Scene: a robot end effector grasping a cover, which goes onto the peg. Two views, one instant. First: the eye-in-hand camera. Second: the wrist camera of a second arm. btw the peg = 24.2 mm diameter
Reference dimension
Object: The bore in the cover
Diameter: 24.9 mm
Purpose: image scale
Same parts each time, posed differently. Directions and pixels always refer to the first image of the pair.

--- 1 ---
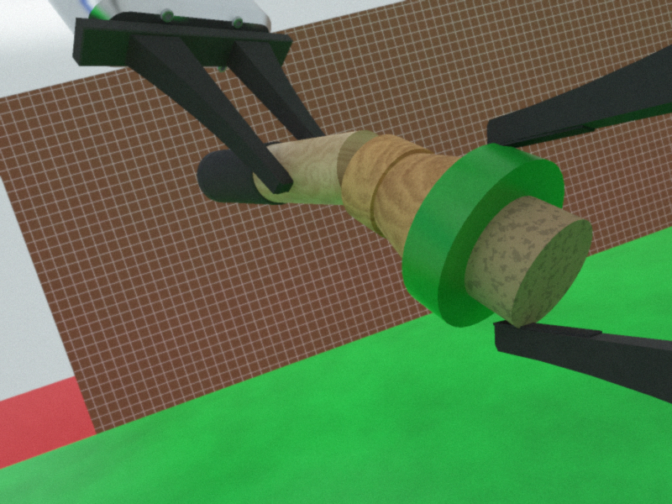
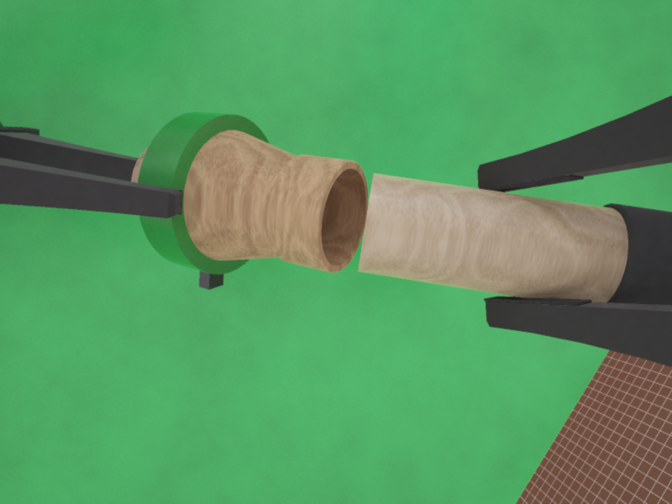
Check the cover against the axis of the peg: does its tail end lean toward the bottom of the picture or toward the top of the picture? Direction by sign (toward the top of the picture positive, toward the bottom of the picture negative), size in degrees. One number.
-22
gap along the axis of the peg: 5.3 mm

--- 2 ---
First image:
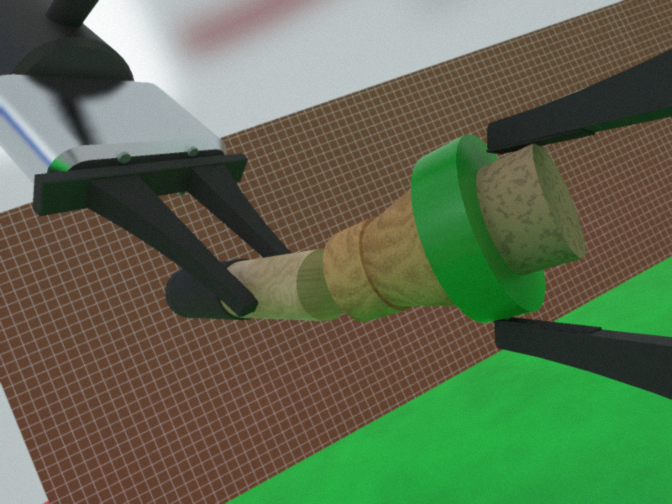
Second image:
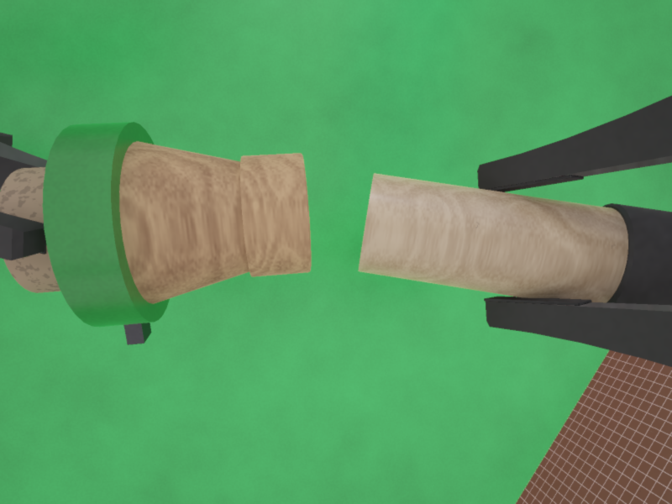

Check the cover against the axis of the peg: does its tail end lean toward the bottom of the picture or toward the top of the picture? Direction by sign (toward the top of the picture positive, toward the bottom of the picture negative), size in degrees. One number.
+13

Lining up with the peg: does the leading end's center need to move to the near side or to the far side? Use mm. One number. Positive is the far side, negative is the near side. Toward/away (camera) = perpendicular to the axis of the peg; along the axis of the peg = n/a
+0.4
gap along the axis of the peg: 14.7 mm
